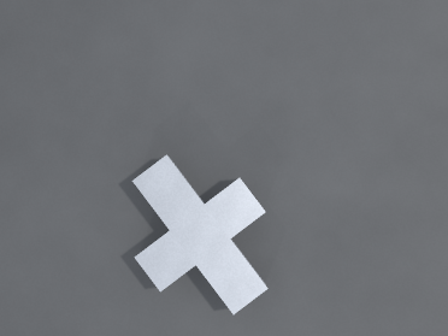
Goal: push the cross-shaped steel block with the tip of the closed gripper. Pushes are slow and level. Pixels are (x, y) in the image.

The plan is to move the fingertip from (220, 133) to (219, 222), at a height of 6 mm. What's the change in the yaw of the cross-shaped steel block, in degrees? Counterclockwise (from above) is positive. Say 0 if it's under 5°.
-22
